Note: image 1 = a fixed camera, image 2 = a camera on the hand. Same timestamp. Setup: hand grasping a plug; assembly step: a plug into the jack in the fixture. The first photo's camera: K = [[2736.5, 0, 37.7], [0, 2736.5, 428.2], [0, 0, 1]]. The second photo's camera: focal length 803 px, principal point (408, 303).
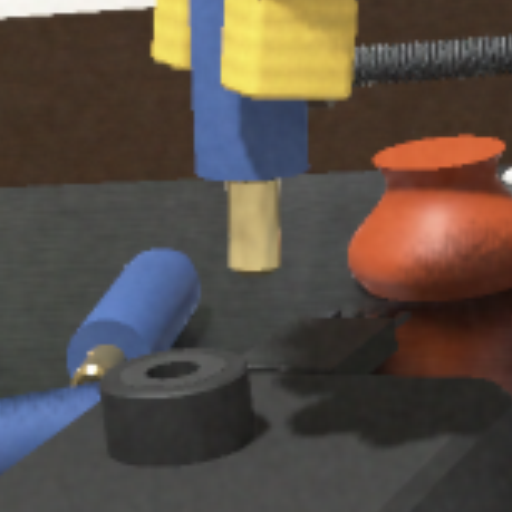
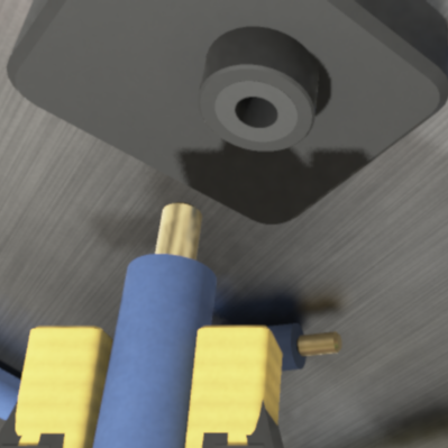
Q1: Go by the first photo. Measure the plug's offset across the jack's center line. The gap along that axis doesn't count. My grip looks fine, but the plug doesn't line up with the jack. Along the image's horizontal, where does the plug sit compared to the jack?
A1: To the right of it.
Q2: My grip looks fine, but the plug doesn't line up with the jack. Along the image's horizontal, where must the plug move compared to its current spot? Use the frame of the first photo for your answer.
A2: To the left of it.
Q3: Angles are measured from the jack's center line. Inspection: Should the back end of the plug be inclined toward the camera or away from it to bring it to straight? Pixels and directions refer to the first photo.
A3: The back end should be inclined 1.9° toward the camera.
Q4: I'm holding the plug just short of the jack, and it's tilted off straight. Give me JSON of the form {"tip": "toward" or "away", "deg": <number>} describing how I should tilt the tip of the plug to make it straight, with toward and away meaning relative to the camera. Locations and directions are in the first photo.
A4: {"tip": "away", "deg": 1.9}
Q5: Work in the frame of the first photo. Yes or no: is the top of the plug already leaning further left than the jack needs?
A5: no
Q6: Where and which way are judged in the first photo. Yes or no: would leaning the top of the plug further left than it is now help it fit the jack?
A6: yes
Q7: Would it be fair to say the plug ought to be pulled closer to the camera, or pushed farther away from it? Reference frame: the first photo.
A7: pushed
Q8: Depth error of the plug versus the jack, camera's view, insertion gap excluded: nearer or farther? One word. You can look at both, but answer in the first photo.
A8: nearer
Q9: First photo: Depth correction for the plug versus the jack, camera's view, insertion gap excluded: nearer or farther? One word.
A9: farther
